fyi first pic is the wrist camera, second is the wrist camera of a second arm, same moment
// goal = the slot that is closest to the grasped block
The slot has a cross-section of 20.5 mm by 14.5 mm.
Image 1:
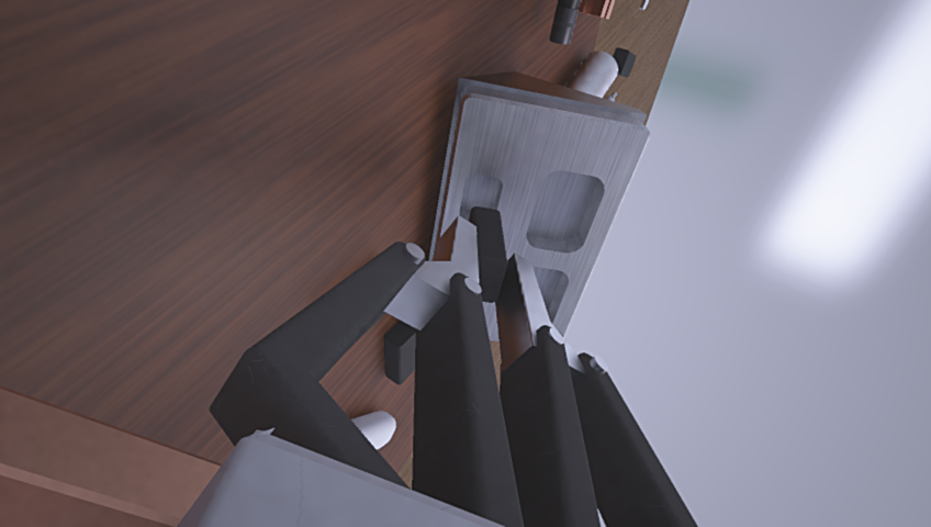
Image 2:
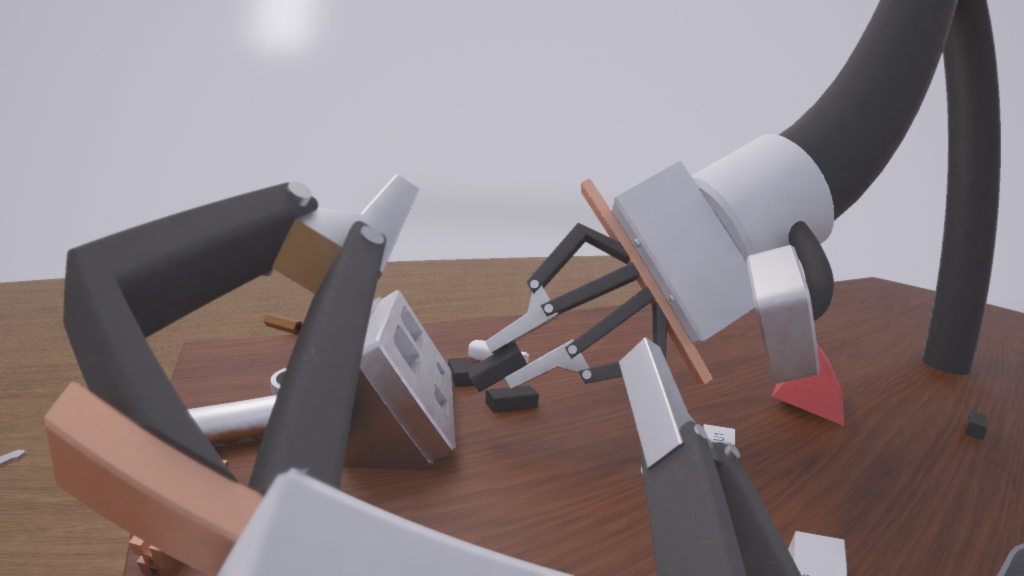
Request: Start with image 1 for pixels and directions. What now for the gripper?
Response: It's lined up and straight, so guide it straight in.

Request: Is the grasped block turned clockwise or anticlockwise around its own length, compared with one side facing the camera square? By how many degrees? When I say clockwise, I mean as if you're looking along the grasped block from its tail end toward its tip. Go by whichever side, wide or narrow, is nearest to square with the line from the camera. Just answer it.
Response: 15° clockwise

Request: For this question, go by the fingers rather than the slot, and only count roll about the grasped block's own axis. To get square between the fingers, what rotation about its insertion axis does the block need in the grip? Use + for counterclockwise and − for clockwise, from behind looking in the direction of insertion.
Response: -26°

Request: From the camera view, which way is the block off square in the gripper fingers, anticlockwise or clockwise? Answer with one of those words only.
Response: anticlockwise
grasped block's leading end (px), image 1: (481,228)
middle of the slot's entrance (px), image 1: (480,200)
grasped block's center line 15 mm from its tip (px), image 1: (483,251)
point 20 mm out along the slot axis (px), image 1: (482,225)
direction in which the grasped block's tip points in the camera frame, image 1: [0.00, -0.55, 0.84]
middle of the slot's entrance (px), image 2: (441,399)
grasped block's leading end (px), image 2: (473,380)
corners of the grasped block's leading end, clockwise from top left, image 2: (468,367), (477,382), (479,393), (469,378)
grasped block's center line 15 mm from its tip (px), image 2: (497,366)
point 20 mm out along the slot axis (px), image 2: (472,381)
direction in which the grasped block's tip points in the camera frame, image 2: [-0.86, 0.50, -0.01]
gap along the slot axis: 20.8 mm
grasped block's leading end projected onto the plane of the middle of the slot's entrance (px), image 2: (441,398)
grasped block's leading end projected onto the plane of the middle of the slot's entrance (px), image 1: (480,202)
